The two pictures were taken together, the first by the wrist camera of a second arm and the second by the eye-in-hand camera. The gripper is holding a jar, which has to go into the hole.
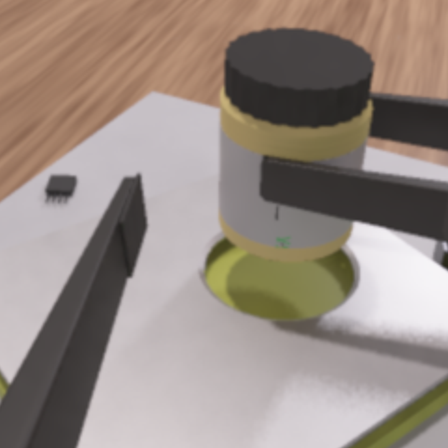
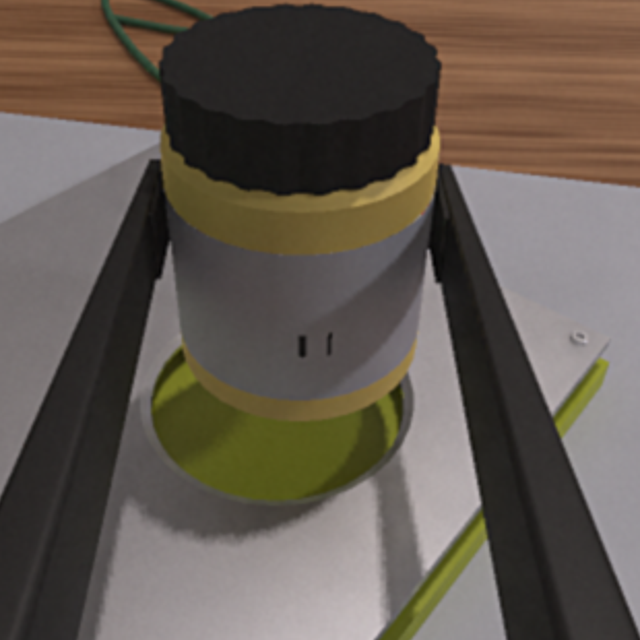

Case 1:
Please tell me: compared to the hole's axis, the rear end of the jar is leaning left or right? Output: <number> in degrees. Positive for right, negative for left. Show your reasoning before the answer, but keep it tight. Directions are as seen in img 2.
Bottom at (299, 338)
50 mm back along its center line: (300, 122)
If it were straight, that would be at (303, 122)
The difference has a component of 3.4 px left
At about 5.92 px/mm, that's 3.4 / 5.92 = 0.6 mm
Its rear end leans asin(0.6 / 50) = 1° that way, so its bottom points right
Final answer: -1
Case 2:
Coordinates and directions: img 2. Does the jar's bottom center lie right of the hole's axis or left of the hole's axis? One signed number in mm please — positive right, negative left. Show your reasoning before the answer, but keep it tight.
Bottom at (299, 338), hole at (277, 390)
Gap along the axis ≈ 15.6 mm
Pushed straight in, it lands at (298, 391)
Its miss has a component of 20.7 px right
Scale that way ≈ 4.63 px/mm
Offset = 20.7 / 4.63 = 4.5 mm
Final answer: 4.5
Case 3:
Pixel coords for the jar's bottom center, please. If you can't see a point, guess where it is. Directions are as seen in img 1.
(285, 223)
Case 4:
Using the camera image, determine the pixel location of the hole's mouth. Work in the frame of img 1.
(280, 265)
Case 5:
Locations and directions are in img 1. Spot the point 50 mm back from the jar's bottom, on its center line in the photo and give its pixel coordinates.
(296, 93)
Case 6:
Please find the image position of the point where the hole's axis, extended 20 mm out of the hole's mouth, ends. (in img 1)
(283, 220)
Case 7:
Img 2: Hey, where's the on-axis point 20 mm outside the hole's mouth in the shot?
(277, 321)
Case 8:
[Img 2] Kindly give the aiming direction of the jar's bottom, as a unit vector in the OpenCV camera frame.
[-0.01, 0.80, 0.61]
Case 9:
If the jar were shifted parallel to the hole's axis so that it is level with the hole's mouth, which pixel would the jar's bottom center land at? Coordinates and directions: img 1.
(283, 257)
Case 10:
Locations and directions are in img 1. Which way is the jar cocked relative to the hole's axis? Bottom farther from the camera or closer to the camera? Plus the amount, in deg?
farther, 1 deg
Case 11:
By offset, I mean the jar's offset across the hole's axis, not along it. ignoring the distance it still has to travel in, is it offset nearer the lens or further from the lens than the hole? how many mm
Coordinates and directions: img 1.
further from the lens, 4.4 mm
